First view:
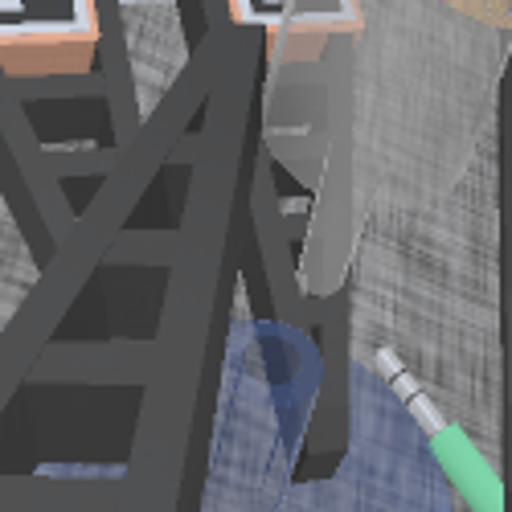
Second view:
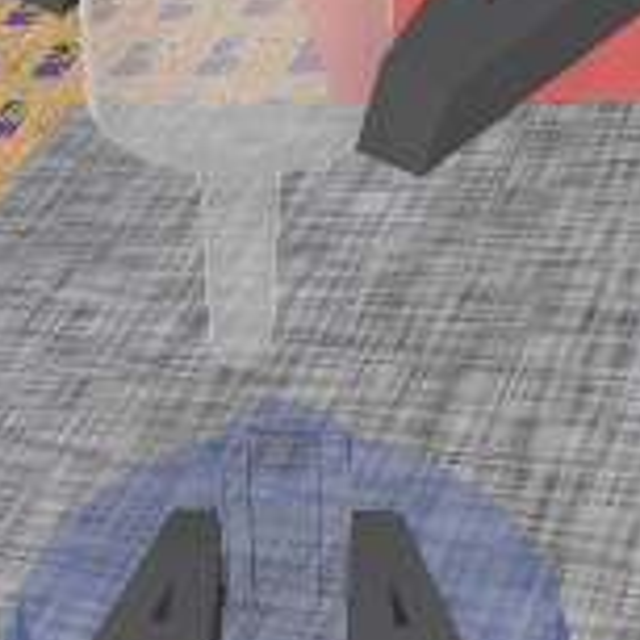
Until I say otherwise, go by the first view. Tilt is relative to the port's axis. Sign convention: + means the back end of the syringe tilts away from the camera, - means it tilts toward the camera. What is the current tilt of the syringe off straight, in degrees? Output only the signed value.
-3
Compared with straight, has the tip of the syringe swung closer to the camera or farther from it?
farther
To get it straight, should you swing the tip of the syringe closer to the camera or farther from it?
closer
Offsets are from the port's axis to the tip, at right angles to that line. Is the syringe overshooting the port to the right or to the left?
right
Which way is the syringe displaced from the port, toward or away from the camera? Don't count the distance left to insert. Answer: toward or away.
away
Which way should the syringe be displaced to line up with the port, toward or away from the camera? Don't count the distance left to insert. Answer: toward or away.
toward
